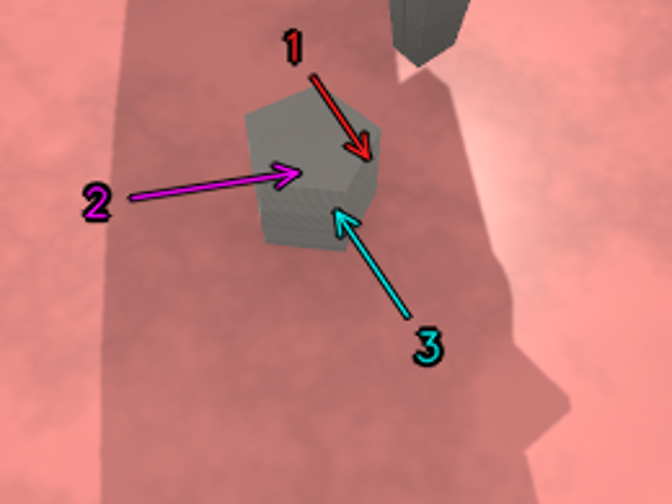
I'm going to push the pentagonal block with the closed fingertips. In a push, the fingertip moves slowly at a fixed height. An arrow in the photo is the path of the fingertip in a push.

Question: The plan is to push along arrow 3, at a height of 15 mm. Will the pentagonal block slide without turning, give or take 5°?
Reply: Yes

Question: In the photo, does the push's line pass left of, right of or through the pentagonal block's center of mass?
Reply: Through it

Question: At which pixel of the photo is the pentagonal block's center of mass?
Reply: [310, 172]

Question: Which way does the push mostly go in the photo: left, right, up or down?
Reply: up

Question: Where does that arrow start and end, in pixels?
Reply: From [407, 316] to [337, 212]
